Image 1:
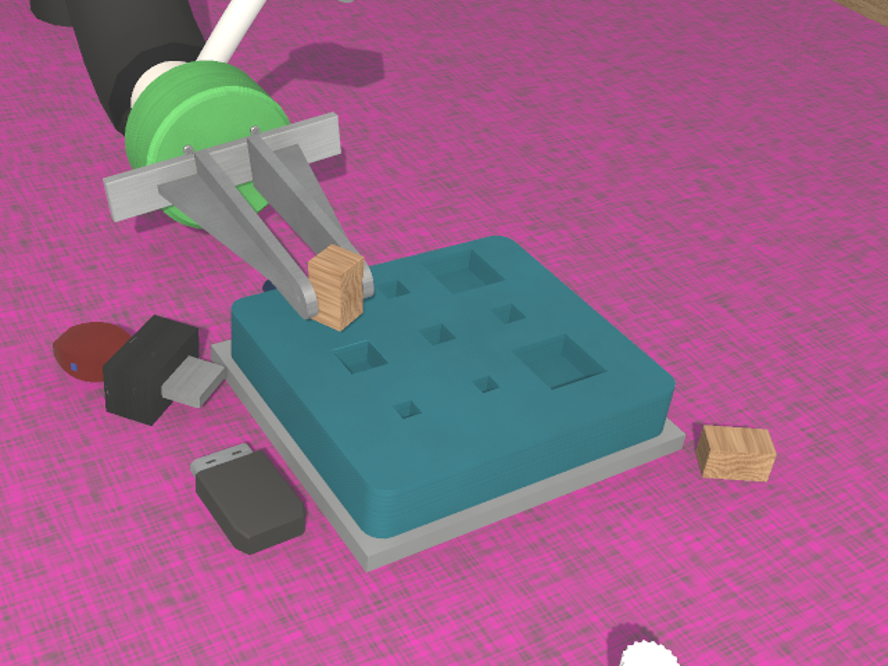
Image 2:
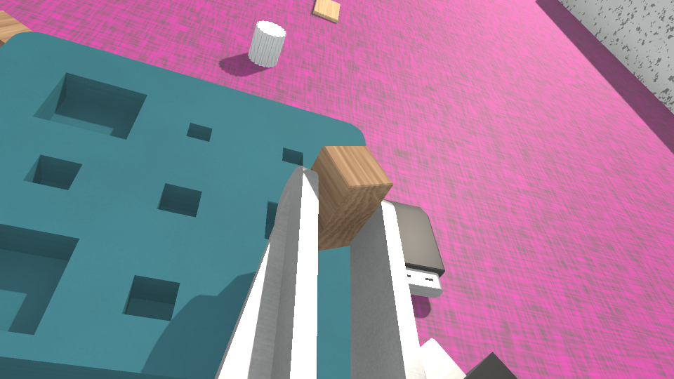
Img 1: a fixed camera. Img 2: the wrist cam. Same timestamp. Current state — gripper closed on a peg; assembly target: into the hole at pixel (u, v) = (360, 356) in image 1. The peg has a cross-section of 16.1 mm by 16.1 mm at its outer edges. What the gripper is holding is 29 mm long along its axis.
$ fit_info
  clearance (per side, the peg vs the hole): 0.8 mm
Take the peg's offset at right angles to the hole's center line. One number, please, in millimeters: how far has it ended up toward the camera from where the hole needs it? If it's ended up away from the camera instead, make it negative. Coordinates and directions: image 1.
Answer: -8 mm
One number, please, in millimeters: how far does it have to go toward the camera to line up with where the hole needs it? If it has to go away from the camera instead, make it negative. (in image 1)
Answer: +8 mm
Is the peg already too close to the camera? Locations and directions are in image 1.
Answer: No
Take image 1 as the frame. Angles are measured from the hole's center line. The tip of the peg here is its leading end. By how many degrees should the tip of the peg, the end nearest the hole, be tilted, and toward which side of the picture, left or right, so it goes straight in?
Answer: 3° to the left
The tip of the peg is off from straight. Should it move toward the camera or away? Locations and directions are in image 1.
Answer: toward
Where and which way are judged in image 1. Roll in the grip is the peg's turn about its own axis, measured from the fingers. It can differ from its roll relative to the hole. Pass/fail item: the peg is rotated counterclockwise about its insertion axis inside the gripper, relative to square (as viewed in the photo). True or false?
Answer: True
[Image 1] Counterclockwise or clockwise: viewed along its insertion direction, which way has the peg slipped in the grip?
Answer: It has slipped counterclockwise in the grip.
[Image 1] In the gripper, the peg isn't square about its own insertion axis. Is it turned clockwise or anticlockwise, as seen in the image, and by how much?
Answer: anticlockwise, 28°
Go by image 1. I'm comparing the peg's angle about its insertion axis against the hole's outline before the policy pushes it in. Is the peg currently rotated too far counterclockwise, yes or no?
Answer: Yes.
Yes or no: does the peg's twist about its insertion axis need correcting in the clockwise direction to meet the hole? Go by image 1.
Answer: Yes
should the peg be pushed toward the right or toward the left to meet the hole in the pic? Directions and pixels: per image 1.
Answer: toward the right
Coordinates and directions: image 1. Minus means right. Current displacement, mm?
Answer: 12 mm
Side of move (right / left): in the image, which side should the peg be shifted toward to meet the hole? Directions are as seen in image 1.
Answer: Right
